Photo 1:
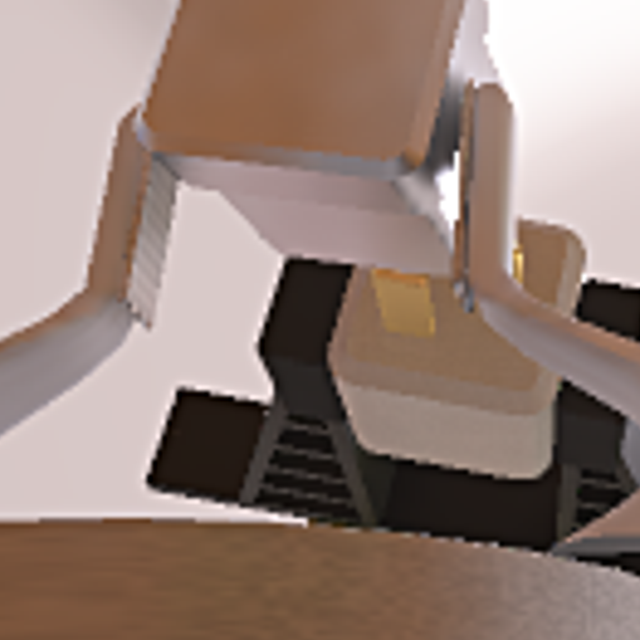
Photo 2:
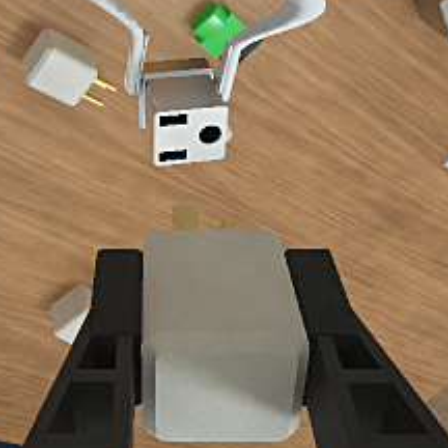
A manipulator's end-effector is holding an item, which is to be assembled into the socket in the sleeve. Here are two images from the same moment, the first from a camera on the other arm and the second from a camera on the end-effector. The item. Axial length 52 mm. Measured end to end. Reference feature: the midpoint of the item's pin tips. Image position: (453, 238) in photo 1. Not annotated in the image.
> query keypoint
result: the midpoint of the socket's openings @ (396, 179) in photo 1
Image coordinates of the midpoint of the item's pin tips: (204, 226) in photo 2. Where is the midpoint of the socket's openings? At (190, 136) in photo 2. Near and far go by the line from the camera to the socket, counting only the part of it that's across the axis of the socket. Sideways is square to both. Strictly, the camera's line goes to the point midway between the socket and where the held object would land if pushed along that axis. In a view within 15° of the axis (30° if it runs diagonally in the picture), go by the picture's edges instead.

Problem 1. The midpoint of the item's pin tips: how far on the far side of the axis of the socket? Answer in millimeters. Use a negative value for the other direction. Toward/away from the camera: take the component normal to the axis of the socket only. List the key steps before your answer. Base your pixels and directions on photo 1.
Photo 1: tip at (453, 238), socket at (396, 179)
Photo 2: tip at (204, 226), socket at (190, 136)
Let g be the gap along the axis, d the offset away from photo 1's camera, and s the offset to the right in photo 1
s ≈ 1.7 mm
In photo 1 it looks 9.8 mm out along the axis: 0.49 g - 0.87 d + 0.01 s = 9.8
In photo 2 it looks 22.9 mm out along the axis: 0.61 g + 0.38 d + 0.7 s = 22.9
Solving: g = 31.5 mm, d = 6.5 mm
Answer: 6.5
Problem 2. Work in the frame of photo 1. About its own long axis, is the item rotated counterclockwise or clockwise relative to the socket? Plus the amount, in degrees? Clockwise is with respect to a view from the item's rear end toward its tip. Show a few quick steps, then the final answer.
Across its tip, its midline runs from (387, 225) to (519, 251)
Matched to the socket, that would run from (387, 225) to (519, 251)
So it's rolled about 0°
Answer: 0 degrees
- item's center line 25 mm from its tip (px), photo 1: (462, 317)
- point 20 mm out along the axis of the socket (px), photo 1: (445, 251)
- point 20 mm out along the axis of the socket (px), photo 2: (206, 179)
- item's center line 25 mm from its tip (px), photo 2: (212, 296)
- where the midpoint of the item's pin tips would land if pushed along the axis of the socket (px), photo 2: (179, 153)
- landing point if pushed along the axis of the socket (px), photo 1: (380, 123)
